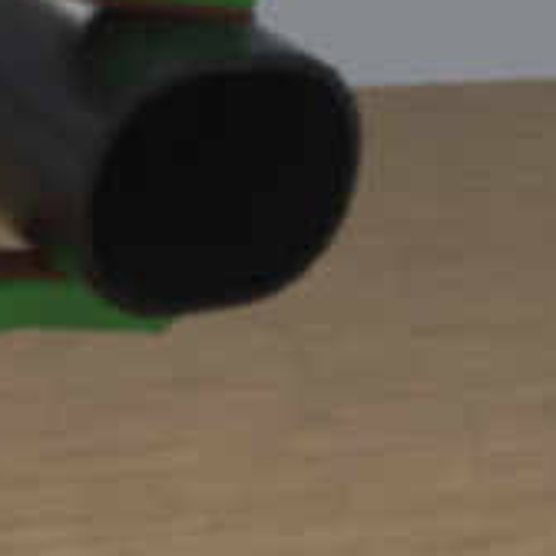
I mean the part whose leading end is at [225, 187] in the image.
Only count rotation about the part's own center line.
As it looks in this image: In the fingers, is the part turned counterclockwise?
yes

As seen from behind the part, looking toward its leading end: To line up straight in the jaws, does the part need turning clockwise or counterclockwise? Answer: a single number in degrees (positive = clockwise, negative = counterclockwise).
-5.7
